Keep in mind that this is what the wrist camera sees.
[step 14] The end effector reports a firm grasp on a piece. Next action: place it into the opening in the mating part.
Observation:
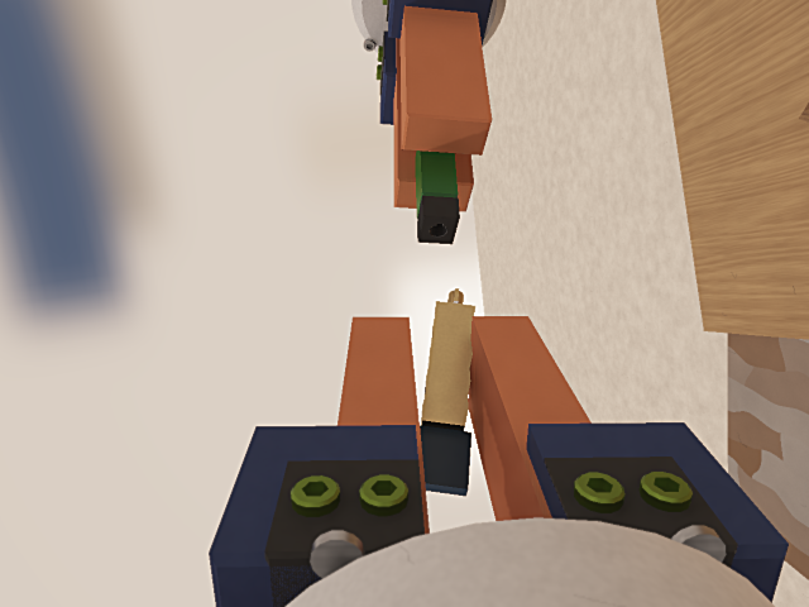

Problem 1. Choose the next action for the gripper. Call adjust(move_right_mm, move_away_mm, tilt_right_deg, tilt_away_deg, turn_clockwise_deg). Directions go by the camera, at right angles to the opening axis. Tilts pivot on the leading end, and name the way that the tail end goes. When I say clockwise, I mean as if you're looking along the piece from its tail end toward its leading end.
adjust(-3.7, -0.9, 8, 6, 5)
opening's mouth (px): [438, 231]
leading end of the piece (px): [456, 294]
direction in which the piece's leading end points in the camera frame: [0.13, -0.77, 0.62]
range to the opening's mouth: 16.7 cm
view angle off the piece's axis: 50°
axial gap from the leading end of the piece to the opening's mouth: 20.9 mm
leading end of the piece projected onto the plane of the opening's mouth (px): [451, 232]
